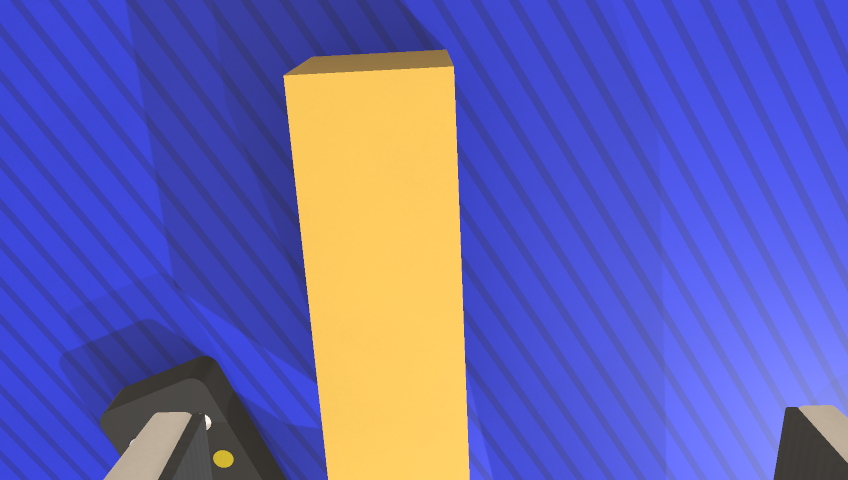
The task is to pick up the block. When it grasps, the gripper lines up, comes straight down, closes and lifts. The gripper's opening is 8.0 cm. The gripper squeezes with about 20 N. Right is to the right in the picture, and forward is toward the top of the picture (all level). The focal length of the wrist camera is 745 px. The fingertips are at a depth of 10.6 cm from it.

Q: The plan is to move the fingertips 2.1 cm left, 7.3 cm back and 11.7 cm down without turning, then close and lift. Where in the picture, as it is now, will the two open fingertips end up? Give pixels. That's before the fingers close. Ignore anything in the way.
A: (263, 442) and (511, 439)

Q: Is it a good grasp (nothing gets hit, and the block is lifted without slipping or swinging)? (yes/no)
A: yes
